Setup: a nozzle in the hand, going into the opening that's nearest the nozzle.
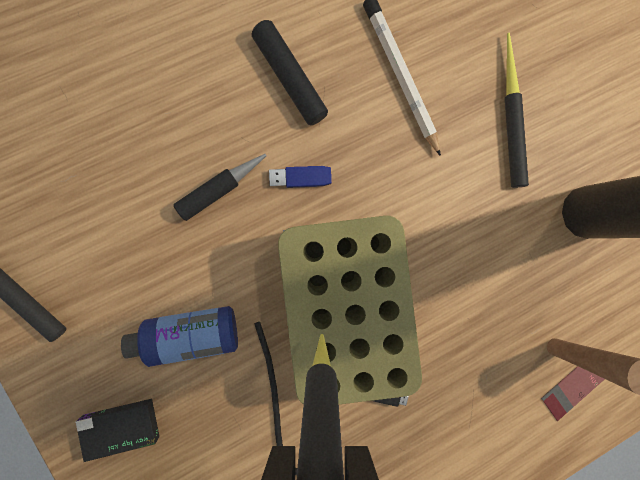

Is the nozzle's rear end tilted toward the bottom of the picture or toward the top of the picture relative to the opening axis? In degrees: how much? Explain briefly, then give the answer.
Leading end at (322, 335)
50 mm back along its center line: (321, 378)
If it were straight, that would be at (322, 365)
The difference has a component of 13.2 px toward the bottom of the picture
At about 2.47 px/mm, that's 13.2 / 2.47 = 5.3 mm
Its rear end leans asin(5.3 / 50) = 6° that way, so its leading end points toward the top of the picture
Final answer: down, 6°

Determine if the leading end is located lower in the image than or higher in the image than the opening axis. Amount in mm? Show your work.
Leading end at (322, 335), opening at (321, 319)
Gap along the axis ≈ 28.1 mm
Pushed straight in, it lands at (321, 324)
Its miss has a component of 5.3 px toward the bottom of the picture
Scale that way ≈ 1.66 px/mm
Offset = 5.3 / 1.66 = 3.2 mm
Final answer: lower, 3.2 mm

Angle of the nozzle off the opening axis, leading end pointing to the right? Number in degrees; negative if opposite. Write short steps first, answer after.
Leading end at (322, 335)
50 mm back along its center line: (321, 378)
If it were straight, that would be at (322, 365)
The difference has a component of 1.2 px to the left
At about 2.47 px/mm, that's 1.2 / 2.47 = 0.5 mm
Its rear end leans asin(0.5 / 50) = 1° that way, so its leading end points to the right
Final answer: 1
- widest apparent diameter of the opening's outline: 21 px
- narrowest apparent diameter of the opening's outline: 20 px
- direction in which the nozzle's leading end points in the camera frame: [0.01, -0.11, 0.99]
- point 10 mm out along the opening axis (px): (321, 322)
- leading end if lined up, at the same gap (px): (322, 329)
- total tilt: 6°
